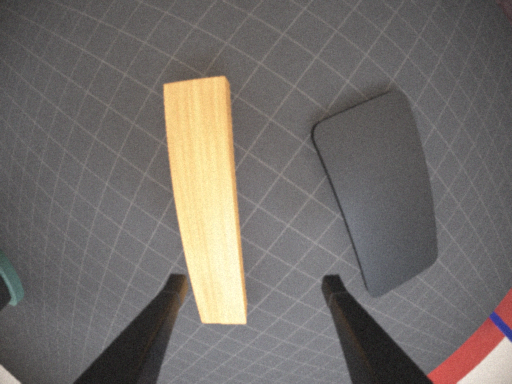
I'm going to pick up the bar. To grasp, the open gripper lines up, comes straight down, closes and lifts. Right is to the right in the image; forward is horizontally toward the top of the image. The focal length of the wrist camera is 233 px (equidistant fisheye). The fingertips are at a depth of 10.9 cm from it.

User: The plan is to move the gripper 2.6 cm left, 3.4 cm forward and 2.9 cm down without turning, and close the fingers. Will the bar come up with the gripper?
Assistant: Yes
